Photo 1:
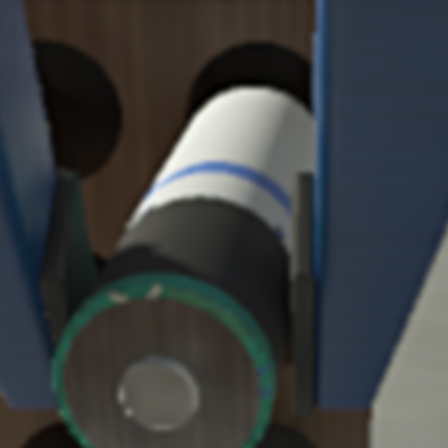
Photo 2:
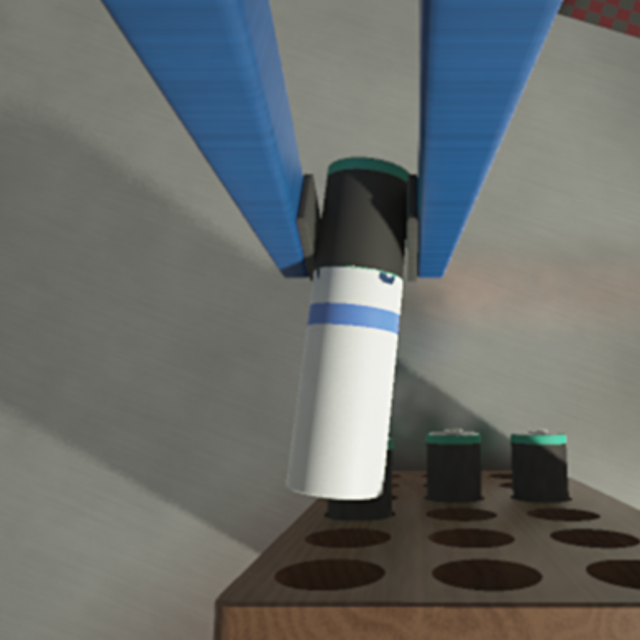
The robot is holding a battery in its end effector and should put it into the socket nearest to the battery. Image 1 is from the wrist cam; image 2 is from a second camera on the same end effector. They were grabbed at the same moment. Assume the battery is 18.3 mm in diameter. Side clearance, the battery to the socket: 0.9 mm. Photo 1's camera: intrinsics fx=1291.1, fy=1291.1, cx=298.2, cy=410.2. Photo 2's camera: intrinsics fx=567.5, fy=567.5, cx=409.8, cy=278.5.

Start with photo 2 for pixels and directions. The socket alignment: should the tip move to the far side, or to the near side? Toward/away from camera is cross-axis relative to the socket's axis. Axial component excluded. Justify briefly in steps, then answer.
Photo 2: tip at [334, 490], socket at [330, 573]
Photo 1: tip at [256, 160], socket at [259, 116]
Let g be the gap along the axis, d the offset away from photo 2's camera, and s the offset to the right in photo 2
s ≈ 0.2 mm
In photo 2 it looks 14.1 mm out along the axis: 0.97 g + 0.26 d = 14.1
In photo 1 it looks 5.5 mm out along the axis: 0.26 g + 0.94 d + 0.23 s = 5.5
Solving: g = 14.0 mm, d = 1.9 mm
Answer: Near side
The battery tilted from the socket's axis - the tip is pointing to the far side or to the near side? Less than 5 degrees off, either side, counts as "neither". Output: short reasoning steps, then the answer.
If it were straight, the battery would be seen about 82° from end-on
It's seen about 81° from end-on
Its tail end leans 82 - 81 = 1° to the near side, so its tip points to the far side
Answer: neither
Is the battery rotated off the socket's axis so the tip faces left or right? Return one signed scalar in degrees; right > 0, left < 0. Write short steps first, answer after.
Tip at [334, 490]
50 mm back along its center line: [362, 240]
If it were straight, that would be at [340, 239]
The difference has a component of 21.8 px right
At about 4.78 px/mm, that's 21.8 / 4.78 = 4.6 mm
Its tail end leans asin(4.6 / 50) = 5° that way, so its tip points left
Answer: -5
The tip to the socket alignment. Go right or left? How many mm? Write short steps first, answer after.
Tip at [334, 490], socket at [330, 573]
Gap along the axis ≈ 14.1 mm
Pushed straight in, it lands at [331, 570]
Its miss has a component of 1.2 px right
Scale that way ≈ 5.46 px/mm
Offset = 1.2 / 5.46 = 0.2 mm
Answer: 0.2 mm left
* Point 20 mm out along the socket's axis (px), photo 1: [255, 160]
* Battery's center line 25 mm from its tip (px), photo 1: [229, 226]
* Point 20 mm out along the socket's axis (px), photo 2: [333, 459]
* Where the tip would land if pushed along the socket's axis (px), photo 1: [259, 129]
